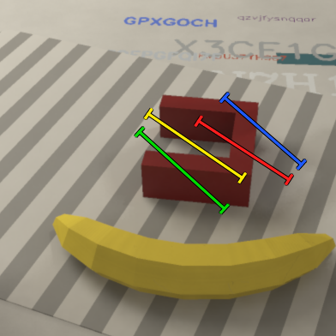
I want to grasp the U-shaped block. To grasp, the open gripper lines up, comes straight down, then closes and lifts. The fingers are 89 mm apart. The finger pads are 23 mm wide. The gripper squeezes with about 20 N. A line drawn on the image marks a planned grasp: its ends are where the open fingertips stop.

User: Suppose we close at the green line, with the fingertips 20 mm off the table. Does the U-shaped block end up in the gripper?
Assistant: Yes.
